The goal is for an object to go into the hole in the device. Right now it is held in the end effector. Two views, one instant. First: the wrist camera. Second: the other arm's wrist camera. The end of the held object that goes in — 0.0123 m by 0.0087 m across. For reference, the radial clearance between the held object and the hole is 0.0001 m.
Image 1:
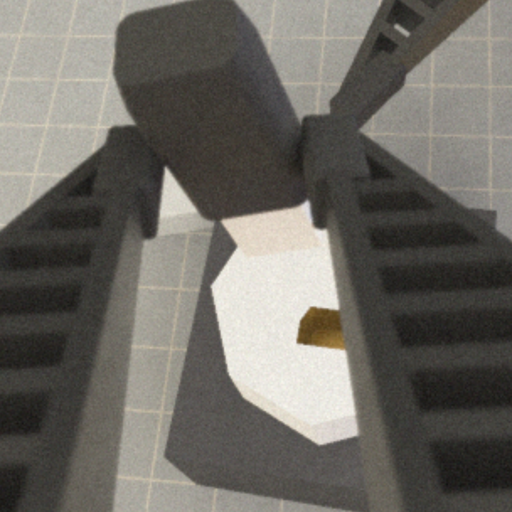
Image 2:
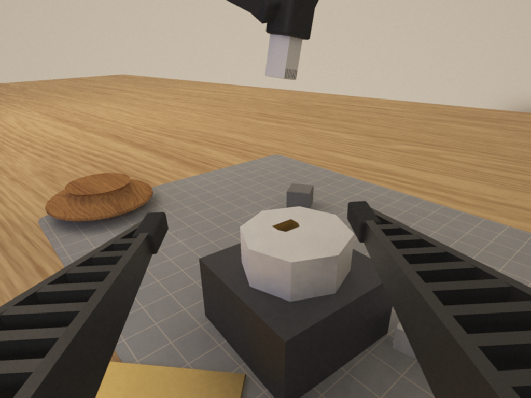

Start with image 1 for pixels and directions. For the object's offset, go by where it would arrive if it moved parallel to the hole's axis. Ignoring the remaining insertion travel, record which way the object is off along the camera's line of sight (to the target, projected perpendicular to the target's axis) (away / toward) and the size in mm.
Toward, 5 mm
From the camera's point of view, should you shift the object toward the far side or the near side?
The far side
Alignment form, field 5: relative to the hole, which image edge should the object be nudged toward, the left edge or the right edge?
Right edge
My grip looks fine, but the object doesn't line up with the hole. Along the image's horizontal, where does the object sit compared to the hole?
To the left of it.
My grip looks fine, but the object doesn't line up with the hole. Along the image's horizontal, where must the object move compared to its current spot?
To the right of it.
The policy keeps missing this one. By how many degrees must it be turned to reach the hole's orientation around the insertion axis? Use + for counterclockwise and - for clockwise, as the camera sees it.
-13°
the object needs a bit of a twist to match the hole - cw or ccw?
cw
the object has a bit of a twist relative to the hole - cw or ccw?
ccw
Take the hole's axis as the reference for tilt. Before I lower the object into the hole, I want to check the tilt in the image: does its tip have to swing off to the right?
No
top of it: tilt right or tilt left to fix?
right
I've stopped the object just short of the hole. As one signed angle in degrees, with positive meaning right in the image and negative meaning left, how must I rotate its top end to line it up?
7°
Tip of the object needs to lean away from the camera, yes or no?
Yes
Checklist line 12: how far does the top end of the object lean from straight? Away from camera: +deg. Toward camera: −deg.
6°
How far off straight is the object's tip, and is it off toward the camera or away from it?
6°, toward the camera
